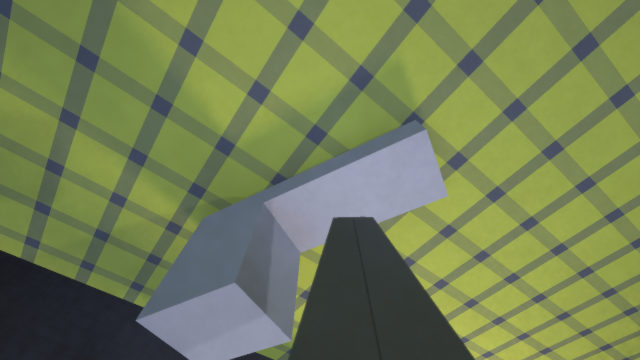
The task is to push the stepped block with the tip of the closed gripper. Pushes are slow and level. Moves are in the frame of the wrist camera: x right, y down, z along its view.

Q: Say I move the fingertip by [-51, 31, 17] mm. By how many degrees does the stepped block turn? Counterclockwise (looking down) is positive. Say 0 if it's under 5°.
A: 11
